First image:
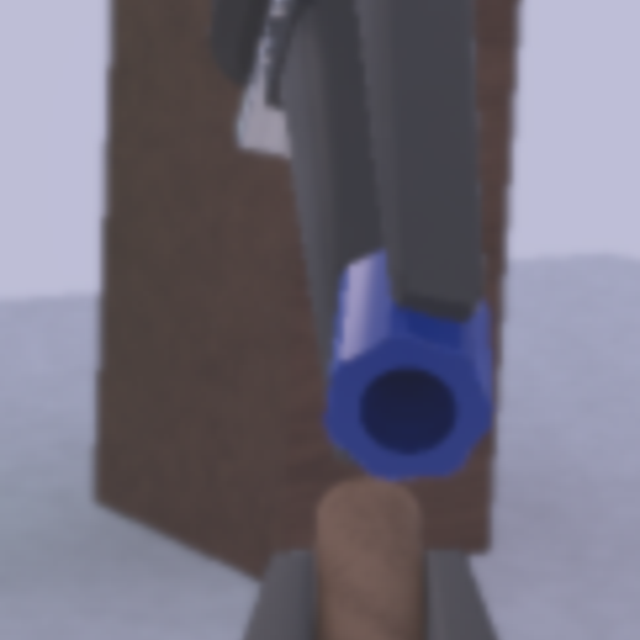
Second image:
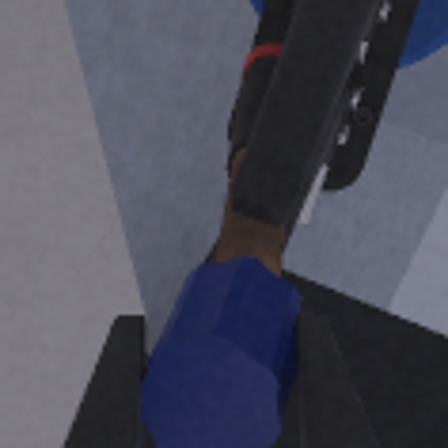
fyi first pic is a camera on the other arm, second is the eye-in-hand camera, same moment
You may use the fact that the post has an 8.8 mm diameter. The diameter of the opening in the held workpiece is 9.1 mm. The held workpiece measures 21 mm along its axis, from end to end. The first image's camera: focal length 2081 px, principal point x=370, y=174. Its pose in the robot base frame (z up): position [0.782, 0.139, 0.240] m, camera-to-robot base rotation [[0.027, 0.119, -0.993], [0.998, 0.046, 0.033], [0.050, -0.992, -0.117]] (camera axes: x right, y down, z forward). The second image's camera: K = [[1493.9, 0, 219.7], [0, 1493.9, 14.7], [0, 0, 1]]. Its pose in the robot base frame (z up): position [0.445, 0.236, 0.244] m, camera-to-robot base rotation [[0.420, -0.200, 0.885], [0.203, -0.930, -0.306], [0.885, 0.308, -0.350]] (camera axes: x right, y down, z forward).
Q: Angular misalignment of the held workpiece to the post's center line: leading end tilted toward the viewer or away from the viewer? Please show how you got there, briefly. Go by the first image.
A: Leading end at x=408, y=411
10 mm back along its center line: x=409, y=361
If it were straight, that would be at x=405, y=352
The difference has a component of 8.8 px away from the viewer
At about 8.74 px/mm, that's 8.8 / 8.74 = 1.0 mm
Its back end leans asin(1.0 / 10) = 6° that way, so its leading end points toward the viewer
So: toward
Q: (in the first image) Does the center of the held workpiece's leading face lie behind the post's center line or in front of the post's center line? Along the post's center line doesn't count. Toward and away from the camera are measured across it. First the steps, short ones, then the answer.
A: The first image: leading end at x=408, y=411, post at x=368, y=519
The second image: leading end at x=239, y=316, post at x=246, y=277
Let g be the gap along the axis, d the offset away from the first image's camera, and s the offset to the right in the first image
s ≈ 3.7 mm
In the first image it looks 9.8 mm out along the axis: 0.61 g - 0.8 d + 0.01 s = 9.8
In the second image it looks -0.3 mm across the axis (right is positive): -0.98 d + 0.18 s = -0.3
Solving: g = 17.3 mm, d = 1.0 mm
So: behind
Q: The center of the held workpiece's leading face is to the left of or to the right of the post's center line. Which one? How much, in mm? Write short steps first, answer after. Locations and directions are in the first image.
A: Leading end at x=408, y=411, post at x=368, y=519
Gap along the axis ≈ 17.5 mm
Pushed straight on, it lands at x=412, y=528
Its miss has a component of 44.0 px to the right
Scale that way ≈ 11.82 px/mm
Offset = 44.0 / 11.82 = 3.7 mm
So: right, 3.7 mm
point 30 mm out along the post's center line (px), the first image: x=366, y=330
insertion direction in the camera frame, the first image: [0.01, 0.47, -0.88]
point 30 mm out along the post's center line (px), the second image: x=231, y=404
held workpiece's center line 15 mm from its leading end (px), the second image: x=218, y=376
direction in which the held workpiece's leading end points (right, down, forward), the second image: [0.16, -0.23, 0.96]
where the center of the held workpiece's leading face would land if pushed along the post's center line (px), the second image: x=247, y=250
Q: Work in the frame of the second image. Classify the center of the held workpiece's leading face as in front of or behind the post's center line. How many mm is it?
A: in front, 3.8 mm
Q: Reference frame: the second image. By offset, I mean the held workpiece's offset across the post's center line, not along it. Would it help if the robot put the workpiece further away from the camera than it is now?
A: Yes
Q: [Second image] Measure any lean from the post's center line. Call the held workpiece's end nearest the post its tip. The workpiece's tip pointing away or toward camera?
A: away
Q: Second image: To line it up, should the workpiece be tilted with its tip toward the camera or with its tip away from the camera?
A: Tilt it 3° with its tip toward the camera.
